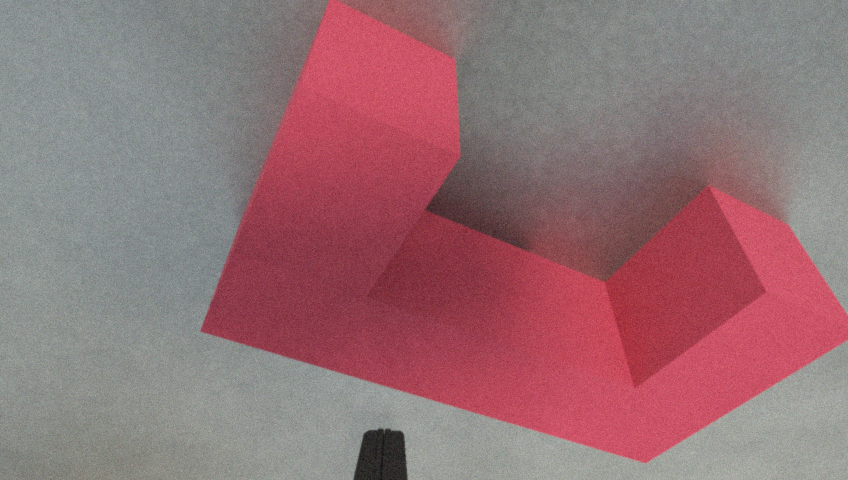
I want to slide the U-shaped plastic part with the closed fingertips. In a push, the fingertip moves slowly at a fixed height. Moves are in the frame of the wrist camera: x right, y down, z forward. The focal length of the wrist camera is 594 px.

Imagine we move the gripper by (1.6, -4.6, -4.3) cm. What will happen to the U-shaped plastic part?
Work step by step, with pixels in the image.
The push goes from (385, 439) to (490, 186).
In the image, it goes mostly up.
The center of mass is at (502, 290). Projected to the push's height, it's at (503, 299).
The push's line passes left of the center of mass.
Pushing up, left of the center of mass, turns it clockwise.
Answer: It slides, and turns clockwise by about 40° (seen from above).
